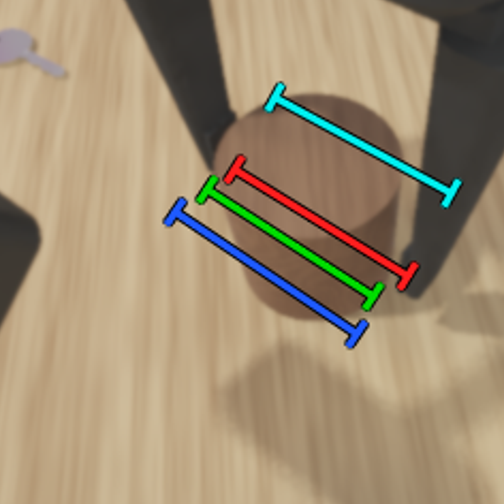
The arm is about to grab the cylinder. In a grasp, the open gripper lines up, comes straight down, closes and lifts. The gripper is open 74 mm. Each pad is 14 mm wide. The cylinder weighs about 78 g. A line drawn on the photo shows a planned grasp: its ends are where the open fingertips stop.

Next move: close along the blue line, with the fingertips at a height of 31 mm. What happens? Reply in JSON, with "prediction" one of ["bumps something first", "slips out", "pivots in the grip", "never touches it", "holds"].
{"prediction": "slips out"}
